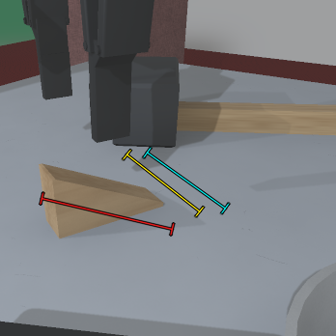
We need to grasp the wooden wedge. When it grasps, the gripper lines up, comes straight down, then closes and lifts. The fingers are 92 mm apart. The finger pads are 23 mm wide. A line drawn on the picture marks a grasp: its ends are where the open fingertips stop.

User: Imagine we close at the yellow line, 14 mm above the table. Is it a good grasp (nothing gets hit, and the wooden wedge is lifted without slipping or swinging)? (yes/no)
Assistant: no
